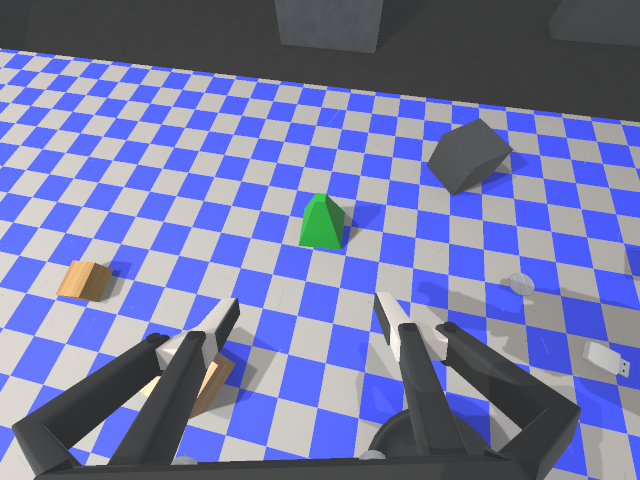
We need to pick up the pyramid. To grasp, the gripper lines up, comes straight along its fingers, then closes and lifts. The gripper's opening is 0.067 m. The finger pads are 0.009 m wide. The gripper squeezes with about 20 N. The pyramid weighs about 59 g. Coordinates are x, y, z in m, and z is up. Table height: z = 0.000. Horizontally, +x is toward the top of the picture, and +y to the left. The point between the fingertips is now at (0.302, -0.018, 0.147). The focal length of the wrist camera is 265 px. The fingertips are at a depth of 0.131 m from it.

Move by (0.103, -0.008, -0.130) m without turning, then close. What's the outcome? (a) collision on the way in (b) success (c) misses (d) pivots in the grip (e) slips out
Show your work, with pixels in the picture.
Open fingertips: (294, 231) and (355, 228)
Their height above the table: 0.017 m
Way in: clear.
The fingers overlap it by 0.016 m from their tips.
Width at the pads: 0.041 m
Once gripped, the pads press on it about 15° from head-on.
Weight: about 59 g
Center of mass: (321, 220)
The pads can hold that.
Answer: b

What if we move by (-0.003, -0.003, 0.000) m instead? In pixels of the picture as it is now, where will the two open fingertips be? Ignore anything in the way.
(245, 312) and (381, 307)

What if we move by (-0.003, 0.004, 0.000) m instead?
(229, 312) and (365, 307)

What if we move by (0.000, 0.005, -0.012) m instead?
(237, 310) and (361, 305)

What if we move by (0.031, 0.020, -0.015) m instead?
(219, 258) and (331, 253)

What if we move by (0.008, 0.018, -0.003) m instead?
(209, 291) and (337, 286)

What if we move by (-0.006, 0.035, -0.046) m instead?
(207, 327) and (309, 323)

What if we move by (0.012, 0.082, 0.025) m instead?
(38, 269) and (190, 262)

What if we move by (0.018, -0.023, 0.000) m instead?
(286, 270) and (415, 265)
